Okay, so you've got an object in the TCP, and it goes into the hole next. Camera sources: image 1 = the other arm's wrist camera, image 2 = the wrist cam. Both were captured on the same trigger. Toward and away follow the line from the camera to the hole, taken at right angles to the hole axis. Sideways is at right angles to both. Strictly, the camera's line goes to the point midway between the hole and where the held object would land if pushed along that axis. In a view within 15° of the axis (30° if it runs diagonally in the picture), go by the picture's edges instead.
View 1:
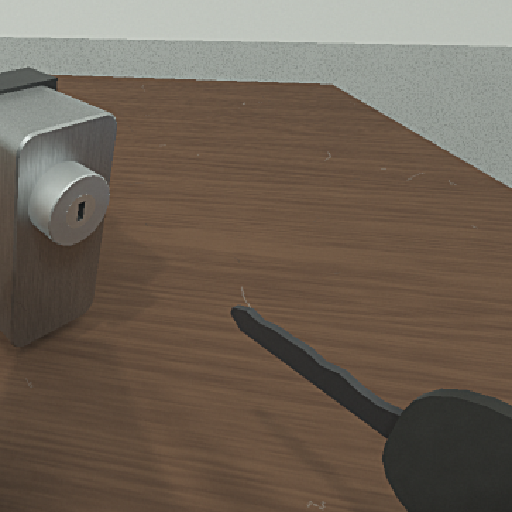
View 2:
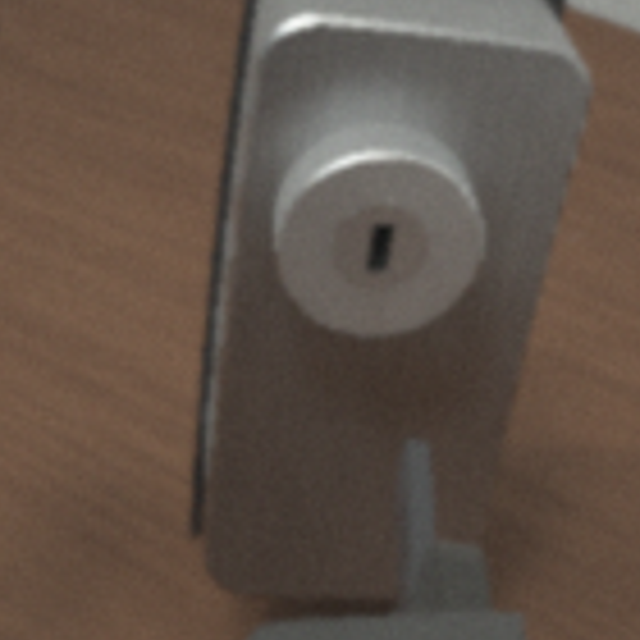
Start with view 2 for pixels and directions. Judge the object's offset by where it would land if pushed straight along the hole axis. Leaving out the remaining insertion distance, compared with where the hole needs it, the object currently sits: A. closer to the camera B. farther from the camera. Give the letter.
A
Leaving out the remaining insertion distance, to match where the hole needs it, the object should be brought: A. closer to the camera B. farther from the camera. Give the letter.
B
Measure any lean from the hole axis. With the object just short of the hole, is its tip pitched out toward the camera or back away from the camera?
Back away from the camera
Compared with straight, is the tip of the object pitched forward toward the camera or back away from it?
The tip is pitched back away from the camera.
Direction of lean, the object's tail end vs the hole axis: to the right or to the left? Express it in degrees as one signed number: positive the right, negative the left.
-4.1
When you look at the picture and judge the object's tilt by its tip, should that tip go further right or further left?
The tip should go further left.
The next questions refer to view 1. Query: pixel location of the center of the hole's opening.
(80, 211)
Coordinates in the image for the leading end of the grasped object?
(234, 309)
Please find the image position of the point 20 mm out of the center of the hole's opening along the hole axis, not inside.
(129, 245)
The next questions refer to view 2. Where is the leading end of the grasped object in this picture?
(413, 448)
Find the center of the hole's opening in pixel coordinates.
(380, 248)
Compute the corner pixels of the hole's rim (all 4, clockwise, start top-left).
(373, 223), (395, 224), (386, 273), (365, 271)
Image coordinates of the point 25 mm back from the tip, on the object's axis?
(418, 602)
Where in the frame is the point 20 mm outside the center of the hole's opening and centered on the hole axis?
(392, 323)
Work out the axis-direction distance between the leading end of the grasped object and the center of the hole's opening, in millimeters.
50.4 mm
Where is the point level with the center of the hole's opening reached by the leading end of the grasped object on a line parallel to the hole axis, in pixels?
(376, 227)
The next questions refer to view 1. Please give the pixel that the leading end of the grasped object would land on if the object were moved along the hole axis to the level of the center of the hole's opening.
(79, 204)
